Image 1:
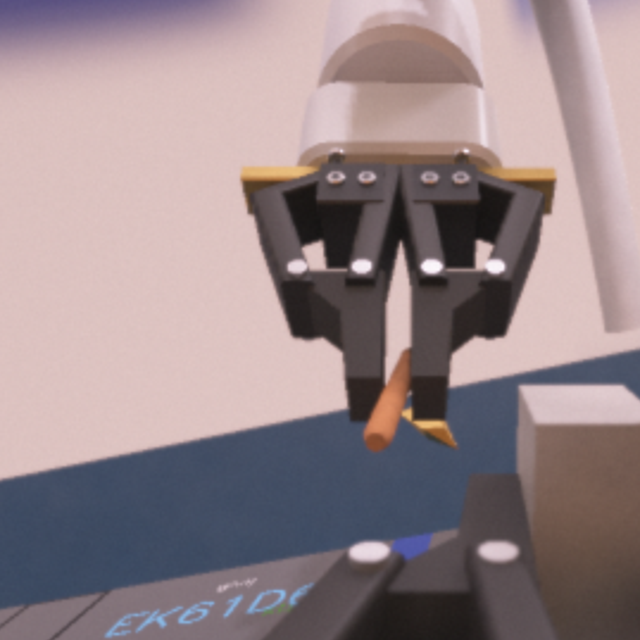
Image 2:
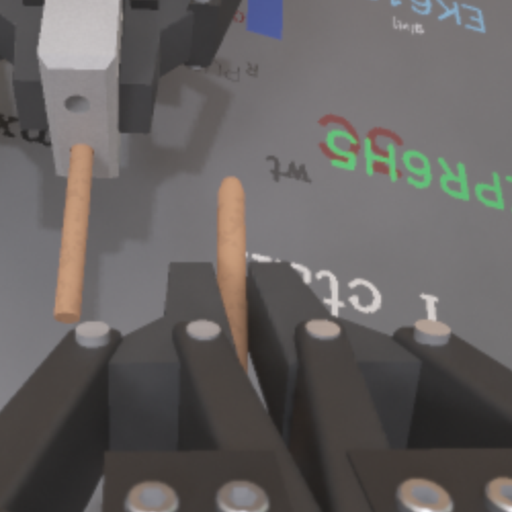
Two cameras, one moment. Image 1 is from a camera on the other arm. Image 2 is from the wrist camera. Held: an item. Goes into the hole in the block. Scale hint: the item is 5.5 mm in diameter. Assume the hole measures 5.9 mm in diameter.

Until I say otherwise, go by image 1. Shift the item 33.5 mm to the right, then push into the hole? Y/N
No. Tilt the item's tail end 3° to the left and 6° away from the viewer, pivoting on its tip. Then make that move, and guide it straight in.
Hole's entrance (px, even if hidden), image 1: (568, 460)
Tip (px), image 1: (375, 442)
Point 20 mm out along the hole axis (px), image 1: (553, 432)
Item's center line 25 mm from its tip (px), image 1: (391, 402)
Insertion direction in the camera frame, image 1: [0.00, 0.26, -0.97]
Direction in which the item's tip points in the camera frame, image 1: [-0.05, 0.35, -0.93]
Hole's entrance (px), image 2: (77, 104)
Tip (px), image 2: (231, 182)
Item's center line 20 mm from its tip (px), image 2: (231, 261)
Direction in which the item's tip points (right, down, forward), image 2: [0.07, -0.81, 0.59]
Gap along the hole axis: 18.8 mm
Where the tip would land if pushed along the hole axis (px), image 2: (227, 114)
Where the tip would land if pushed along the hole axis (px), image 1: (364, 470)
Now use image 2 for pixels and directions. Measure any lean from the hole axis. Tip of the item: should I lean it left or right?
Left.
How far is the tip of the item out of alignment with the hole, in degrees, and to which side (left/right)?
3 degrees, right
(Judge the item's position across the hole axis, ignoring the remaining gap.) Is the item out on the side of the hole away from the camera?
Yes
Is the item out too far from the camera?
Yes
